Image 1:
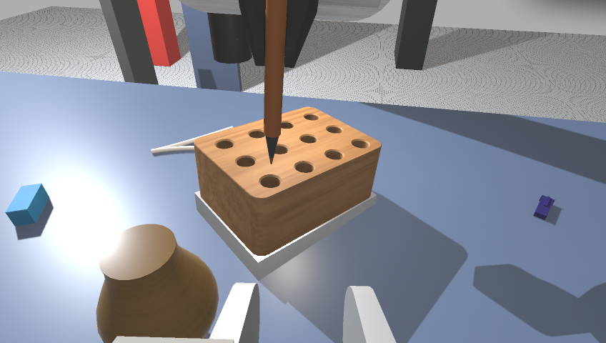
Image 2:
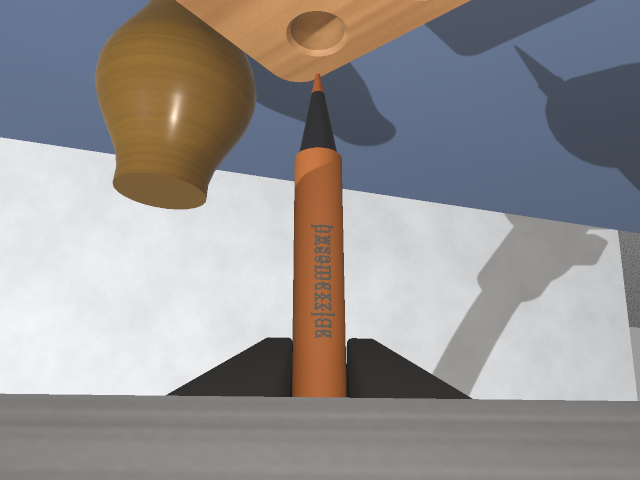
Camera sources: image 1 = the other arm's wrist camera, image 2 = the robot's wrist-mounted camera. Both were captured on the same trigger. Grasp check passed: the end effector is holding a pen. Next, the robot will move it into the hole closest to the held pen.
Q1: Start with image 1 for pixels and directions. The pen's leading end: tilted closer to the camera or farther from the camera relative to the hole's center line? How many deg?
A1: Farther, 1°
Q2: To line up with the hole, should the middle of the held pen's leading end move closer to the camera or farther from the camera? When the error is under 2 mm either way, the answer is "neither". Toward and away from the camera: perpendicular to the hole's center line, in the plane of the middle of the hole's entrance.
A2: neither
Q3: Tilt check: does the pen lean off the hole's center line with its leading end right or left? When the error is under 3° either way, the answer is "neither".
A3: neither
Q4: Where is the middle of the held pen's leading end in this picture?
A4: (271, 163)
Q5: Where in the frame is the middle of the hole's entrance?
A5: (270, 180)
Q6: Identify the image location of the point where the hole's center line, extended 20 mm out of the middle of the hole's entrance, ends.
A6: (270, 155)
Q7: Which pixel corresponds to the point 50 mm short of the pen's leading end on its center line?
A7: (273, 89)
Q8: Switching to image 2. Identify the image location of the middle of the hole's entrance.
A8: (317, 35)
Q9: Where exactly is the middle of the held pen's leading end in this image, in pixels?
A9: (317, 74)
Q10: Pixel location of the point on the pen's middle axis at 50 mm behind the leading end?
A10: (318, 281)
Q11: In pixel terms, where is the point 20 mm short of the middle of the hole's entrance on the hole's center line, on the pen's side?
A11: (316, 103)
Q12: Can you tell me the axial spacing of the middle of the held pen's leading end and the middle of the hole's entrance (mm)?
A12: 13 mm
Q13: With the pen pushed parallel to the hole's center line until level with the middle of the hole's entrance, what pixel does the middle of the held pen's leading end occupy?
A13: (318, 31)
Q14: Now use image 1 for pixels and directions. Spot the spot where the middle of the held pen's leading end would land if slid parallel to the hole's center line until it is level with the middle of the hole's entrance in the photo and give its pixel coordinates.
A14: (271, 179)
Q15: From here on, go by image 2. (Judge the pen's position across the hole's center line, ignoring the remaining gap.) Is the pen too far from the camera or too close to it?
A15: Too close to the camera, by 1 mm.
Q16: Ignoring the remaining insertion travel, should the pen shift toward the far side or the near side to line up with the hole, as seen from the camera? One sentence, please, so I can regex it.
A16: It should shift toward the far side.
